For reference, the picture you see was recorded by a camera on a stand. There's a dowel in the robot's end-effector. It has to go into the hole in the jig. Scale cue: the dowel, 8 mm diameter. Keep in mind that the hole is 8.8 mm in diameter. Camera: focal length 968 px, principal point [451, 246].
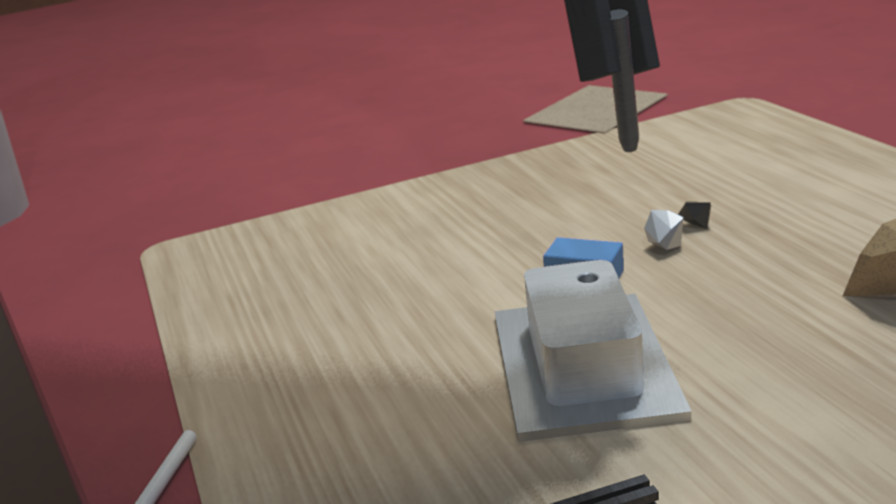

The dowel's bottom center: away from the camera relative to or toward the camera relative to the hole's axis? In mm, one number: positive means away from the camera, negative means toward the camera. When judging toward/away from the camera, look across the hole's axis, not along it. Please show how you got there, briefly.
Bottom at [630, 148], hole at [587, 277]
Gap along the axis ≈ 65.7 mm
Pushed straight in, it lands at [635, 299]
Its miss has a component of 23.8 px toward the camera
Scale that way ≈ 1.13 px/mm
Offset = 23.8 / 1.13 = 21.1 mm
Answer: -21.1
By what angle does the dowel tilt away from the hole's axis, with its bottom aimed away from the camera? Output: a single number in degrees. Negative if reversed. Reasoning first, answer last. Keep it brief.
If it were straight, the dowel would be seen about 70° from end-on
It's seen about 59° from end-on
Its top leans 70 - 59 = 11° toward the camera, so its bottom points away from the camera
Answer: +11
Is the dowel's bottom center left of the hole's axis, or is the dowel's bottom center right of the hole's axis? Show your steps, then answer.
Bottom at [630, 148], hole at [587, 277]
Gap along the axis ≈ 65.7 mm
Pushed straight in, it lands at [635, 299]
Its miss has a component of 46.6 px right
Scale that way ≈ 2.41 px/mm
Offset = 46.6 / 2.41 = 19.3 mm
Answer: Right
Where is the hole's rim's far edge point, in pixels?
[587, 273]
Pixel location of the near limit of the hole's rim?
[587, 282]
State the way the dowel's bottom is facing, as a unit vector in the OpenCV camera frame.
[0.19, 0.80, 0.57]
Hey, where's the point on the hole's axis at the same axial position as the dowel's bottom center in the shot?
[579, 133]
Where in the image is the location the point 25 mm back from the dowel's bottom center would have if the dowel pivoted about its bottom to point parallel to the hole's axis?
[627, 85]
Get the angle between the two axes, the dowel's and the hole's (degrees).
11°
